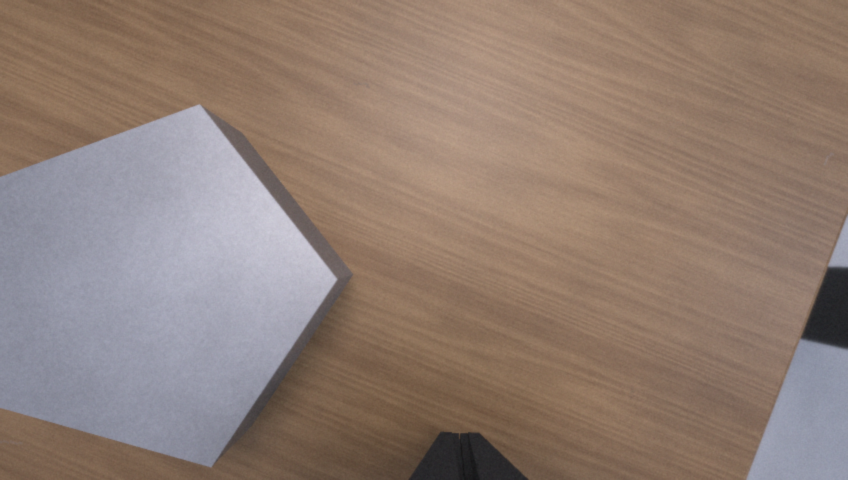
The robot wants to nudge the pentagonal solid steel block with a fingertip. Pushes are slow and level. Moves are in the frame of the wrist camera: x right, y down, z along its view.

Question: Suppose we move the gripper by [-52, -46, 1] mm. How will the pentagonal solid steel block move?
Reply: It slides, and turns counterclockwise by about 25° (seen from above).
